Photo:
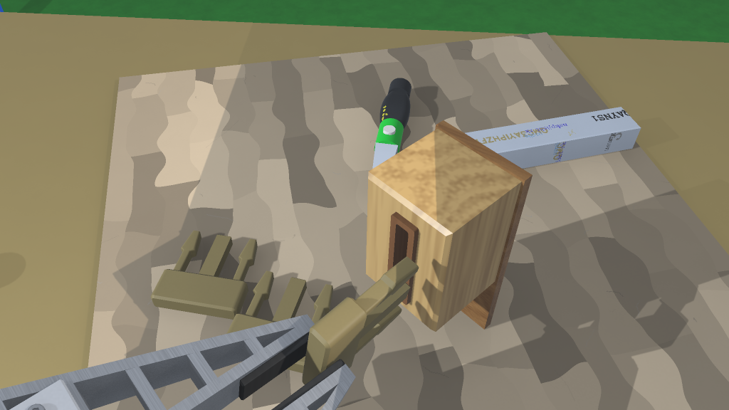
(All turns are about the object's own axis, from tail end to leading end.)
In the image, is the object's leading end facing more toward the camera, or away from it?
away
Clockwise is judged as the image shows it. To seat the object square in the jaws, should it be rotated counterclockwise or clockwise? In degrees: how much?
clockwise, 5°
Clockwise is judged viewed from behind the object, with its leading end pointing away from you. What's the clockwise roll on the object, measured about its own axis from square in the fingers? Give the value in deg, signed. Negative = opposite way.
-5
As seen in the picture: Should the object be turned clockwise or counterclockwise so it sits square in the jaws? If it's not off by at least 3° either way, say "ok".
clockwise
